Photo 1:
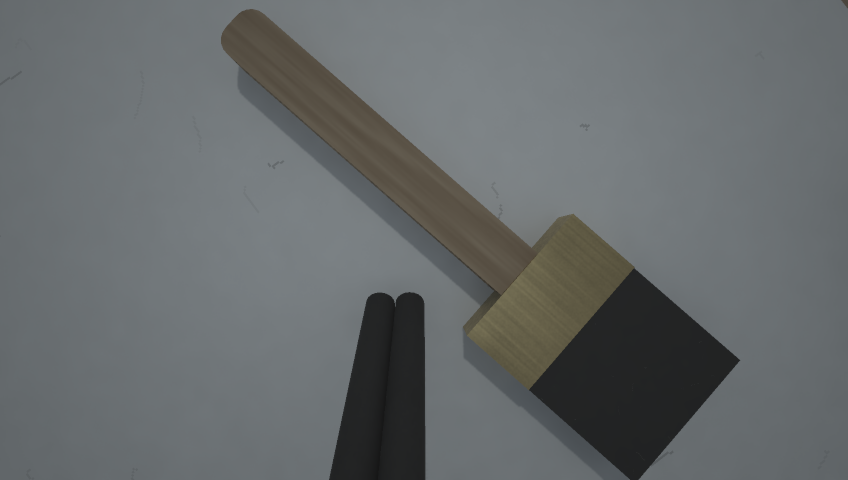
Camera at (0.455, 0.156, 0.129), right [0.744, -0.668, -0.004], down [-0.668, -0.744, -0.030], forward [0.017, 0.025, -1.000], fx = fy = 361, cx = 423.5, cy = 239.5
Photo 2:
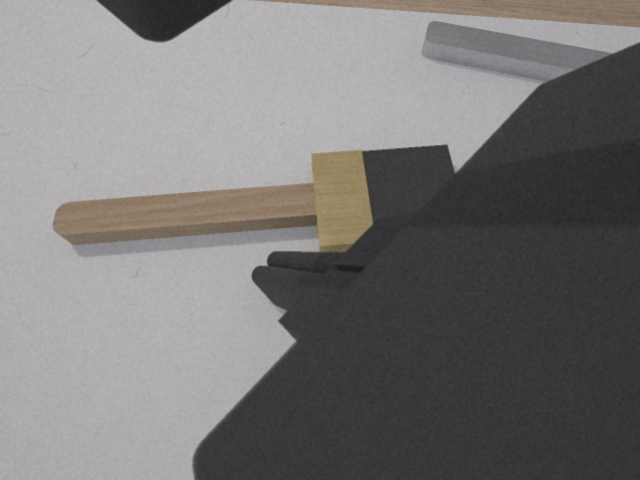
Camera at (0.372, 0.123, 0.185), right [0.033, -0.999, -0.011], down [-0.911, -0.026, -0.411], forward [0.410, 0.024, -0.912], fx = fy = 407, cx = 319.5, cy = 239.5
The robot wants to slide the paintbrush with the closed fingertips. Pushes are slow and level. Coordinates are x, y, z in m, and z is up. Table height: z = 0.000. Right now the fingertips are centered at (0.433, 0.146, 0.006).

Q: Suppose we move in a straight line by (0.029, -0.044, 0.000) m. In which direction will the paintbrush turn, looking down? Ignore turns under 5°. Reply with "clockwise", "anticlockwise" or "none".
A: anticlockwise

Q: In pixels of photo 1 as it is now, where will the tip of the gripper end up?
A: (547, 354)

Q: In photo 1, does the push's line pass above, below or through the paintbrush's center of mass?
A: Below it

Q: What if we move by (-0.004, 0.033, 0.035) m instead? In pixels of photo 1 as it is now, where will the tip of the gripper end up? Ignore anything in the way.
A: (283, 248)
